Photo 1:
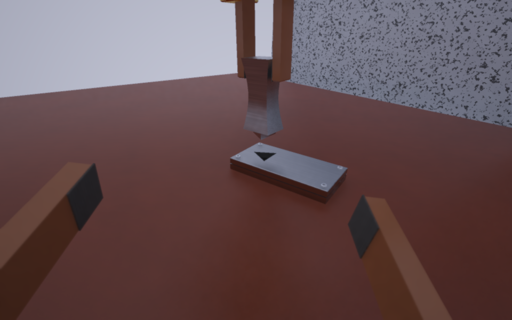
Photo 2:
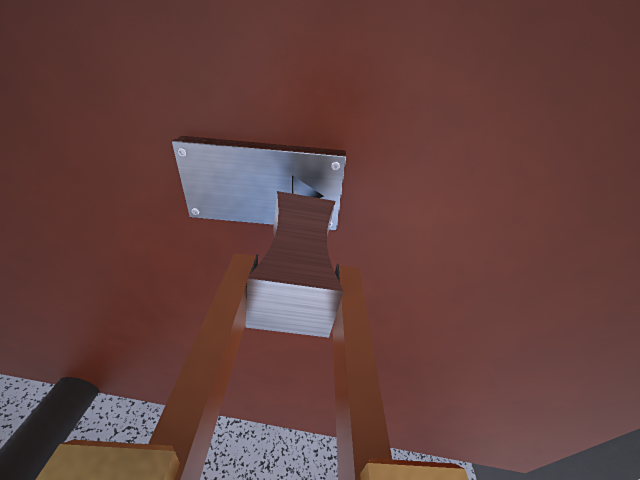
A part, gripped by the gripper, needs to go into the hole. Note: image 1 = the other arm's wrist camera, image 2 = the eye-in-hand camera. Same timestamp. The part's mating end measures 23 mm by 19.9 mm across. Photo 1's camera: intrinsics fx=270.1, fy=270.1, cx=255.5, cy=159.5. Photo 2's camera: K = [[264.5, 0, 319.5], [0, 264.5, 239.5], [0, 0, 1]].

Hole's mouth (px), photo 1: [264, 155]
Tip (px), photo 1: [263, 135]
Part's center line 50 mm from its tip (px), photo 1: [263, 81]
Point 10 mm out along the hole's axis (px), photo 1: [265, 145]
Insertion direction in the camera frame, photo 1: [-0.03, 0.90, 0.44]
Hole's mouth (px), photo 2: [302, 194]
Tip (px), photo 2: [304, 210]
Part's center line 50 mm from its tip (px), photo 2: [296, 270]
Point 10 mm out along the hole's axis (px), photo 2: [300, 201]
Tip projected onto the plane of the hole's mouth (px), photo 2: [307, 194]
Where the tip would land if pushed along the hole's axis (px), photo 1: [262, 154]
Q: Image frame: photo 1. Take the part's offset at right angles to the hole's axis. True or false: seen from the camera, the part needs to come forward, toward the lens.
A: True
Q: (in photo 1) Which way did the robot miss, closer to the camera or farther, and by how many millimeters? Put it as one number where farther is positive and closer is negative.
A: +2 mm
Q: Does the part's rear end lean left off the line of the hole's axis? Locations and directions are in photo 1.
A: Yes
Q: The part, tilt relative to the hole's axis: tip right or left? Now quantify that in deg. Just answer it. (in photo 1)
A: Right, 2 degrees
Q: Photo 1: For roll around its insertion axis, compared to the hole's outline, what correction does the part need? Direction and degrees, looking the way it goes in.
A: Counterclockwise 6°
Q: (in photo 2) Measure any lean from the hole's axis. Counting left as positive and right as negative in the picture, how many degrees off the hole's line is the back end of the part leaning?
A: -2°
